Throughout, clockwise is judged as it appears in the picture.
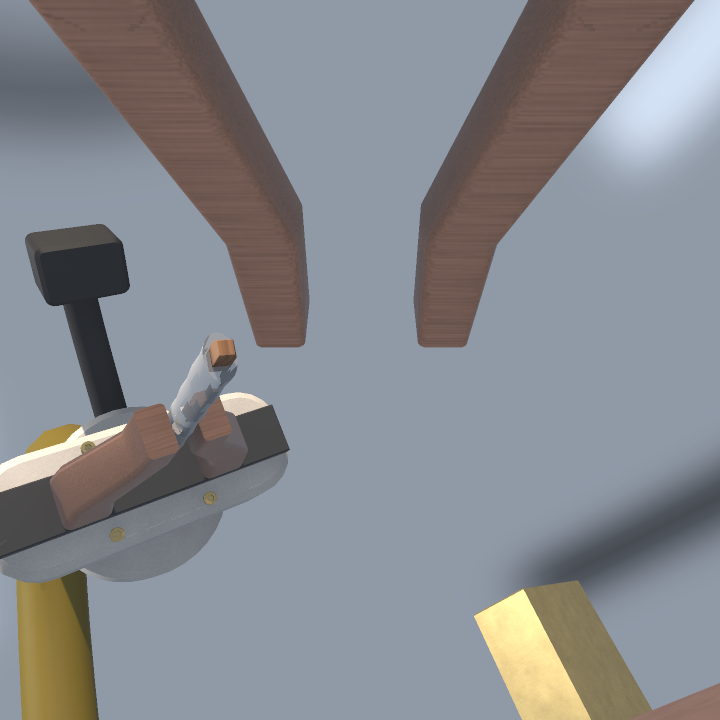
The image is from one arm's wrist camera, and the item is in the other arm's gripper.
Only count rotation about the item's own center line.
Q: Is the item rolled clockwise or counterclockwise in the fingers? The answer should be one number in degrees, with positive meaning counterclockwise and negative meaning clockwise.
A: -10
